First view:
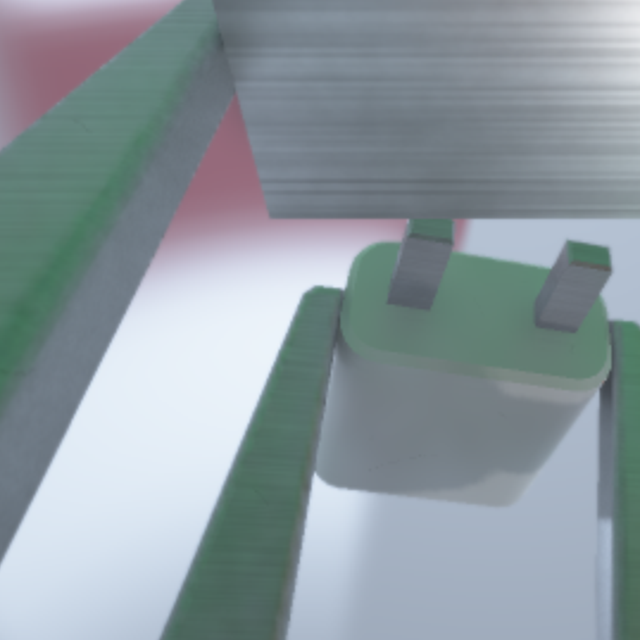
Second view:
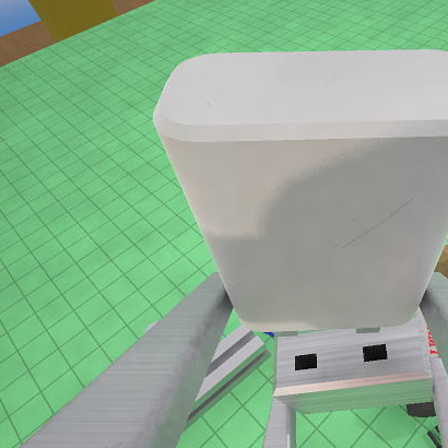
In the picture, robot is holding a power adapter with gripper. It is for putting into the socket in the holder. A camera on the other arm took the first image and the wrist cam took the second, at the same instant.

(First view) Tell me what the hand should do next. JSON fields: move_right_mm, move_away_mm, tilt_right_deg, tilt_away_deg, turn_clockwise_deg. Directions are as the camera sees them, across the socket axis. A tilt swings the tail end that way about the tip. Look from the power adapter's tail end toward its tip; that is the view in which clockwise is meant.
{"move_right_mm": 0.2, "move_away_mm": -2.6, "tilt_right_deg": 15, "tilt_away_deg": -3, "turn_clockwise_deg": 1}
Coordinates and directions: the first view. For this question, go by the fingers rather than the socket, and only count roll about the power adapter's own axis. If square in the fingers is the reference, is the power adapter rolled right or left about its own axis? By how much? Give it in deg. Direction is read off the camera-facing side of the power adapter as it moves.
Left, 3°
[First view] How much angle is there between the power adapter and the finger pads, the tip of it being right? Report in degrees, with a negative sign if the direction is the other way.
0
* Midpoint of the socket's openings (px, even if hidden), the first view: (515, 168)
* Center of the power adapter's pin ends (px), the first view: (512, 240)
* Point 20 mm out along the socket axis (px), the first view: (513, 274)
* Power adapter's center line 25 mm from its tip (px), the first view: (470, 335)
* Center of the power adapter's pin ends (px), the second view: (326, 329)
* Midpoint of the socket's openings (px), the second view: (339, 357)
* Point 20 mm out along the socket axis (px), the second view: (323, 332)
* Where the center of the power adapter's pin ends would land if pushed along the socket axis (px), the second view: (339, 349)
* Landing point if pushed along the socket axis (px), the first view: (514, 153)
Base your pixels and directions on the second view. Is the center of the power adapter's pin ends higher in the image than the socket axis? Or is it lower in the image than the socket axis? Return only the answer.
Higher
